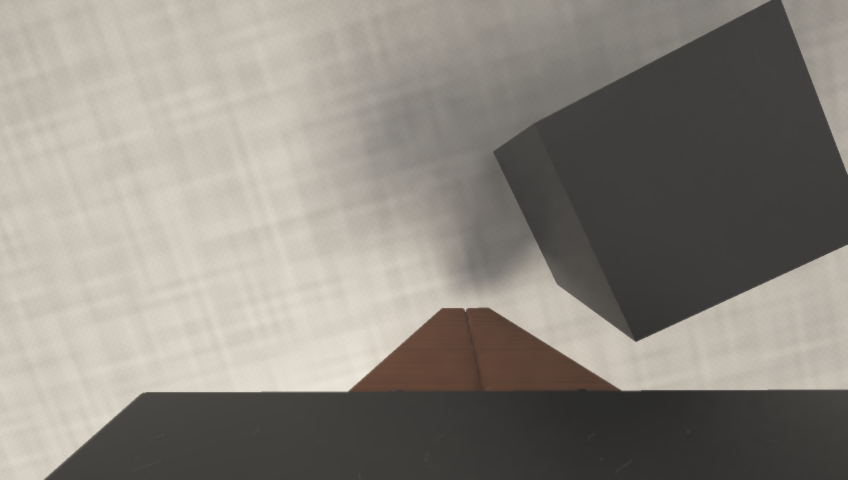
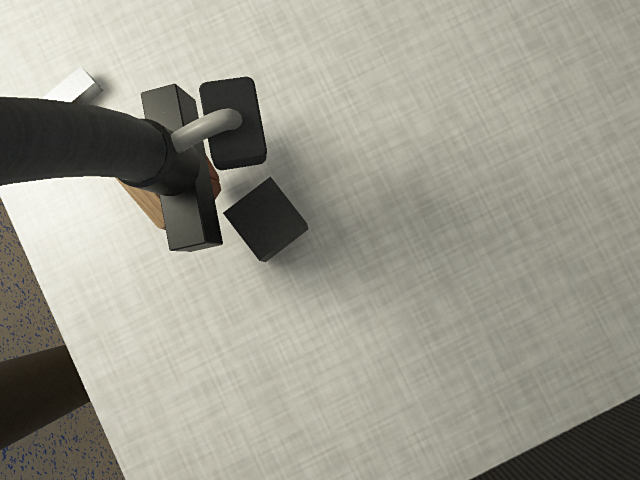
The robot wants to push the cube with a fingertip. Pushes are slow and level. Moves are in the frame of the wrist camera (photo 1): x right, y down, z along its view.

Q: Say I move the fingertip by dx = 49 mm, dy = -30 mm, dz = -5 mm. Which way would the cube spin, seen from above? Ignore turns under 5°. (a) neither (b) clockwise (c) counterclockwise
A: c
